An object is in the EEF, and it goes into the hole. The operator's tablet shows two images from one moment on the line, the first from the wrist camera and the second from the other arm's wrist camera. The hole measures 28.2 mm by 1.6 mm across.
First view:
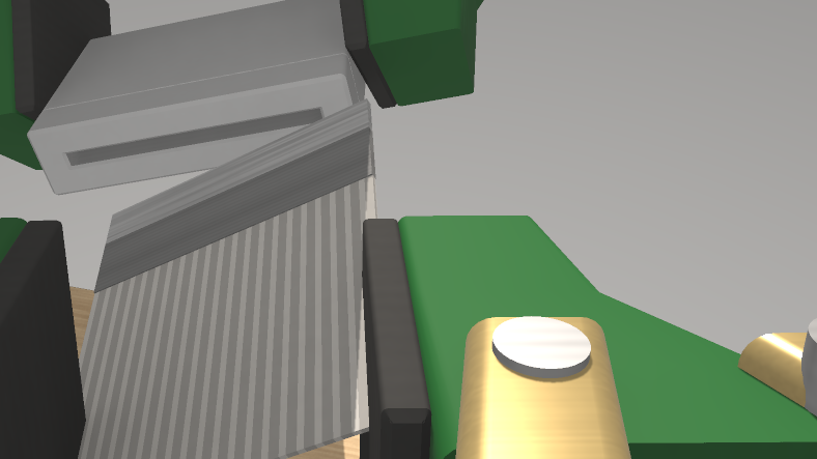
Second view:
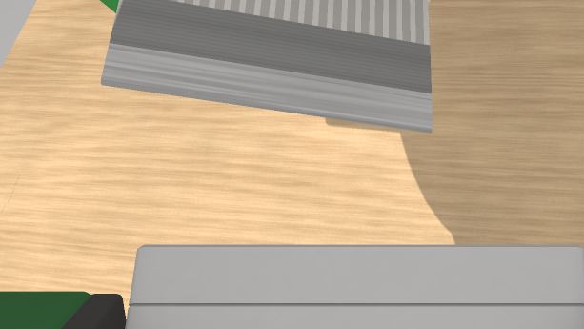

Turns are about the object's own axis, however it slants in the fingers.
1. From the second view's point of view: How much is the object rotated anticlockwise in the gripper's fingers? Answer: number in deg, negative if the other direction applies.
-29.4

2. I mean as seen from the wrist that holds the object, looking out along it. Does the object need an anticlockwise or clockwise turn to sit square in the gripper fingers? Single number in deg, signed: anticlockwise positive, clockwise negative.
-29.4

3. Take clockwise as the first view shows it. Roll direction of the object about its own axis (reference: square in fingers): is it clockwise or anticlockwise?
anticlockwise
